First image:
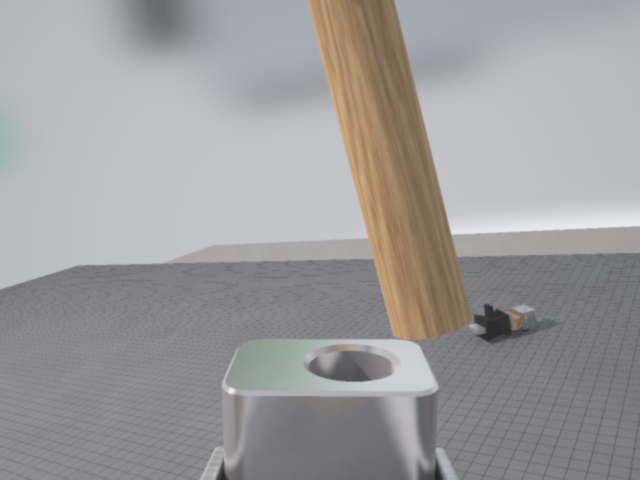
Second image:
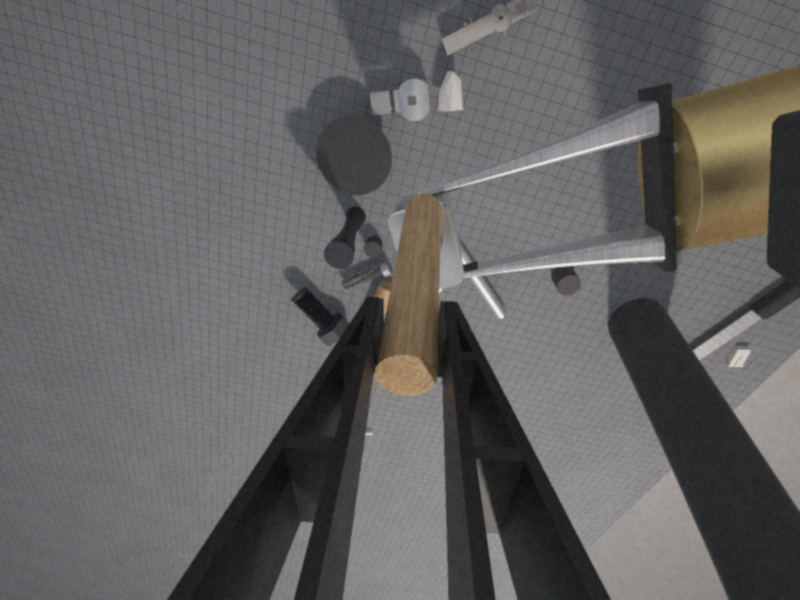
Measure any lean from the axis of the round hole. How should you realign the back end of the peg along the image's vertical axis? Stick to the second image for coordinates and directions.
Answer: Tilt it up
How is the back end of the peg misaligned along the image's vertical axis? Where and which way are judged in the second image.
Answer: Tilted down
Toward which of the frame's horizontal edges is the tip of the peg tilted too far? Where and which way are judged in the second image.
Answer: Toward the top edge
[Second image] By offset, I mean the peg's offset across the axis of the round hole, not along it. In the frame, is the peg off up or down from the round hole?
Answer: up
